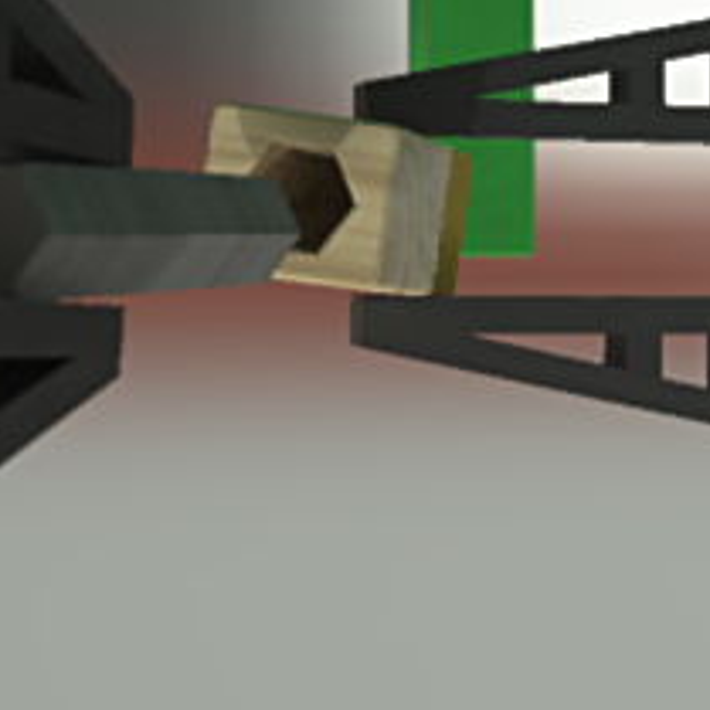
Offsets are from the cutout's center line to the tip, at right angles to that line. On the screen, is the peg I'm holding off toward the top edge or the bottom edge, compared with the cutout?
bottom
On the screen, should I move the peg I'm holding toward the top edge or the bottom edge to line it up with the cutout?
top
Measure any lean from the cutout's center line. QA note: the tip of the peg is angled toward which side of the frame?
Right
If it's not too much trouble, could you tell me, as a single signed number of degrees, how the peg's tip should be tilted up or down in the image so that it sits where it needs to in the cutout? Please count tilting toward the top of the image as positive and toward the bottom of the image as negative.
-3°
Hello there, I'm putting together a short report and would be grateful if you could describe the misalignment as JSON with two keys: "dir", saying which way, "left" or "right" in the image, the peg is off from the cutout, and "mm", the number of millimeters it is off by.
{"dir": "left", "mm": 2}
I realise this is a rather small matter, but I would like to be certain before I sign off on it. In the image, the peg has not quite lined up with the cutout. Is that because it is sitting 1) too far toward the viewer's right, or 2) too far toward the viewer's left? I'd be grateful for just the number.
2
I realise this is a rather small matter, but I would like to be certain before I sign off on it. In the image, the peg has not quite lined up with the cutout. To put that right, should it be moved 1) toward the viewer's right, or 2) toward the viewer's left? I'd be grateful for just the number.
1
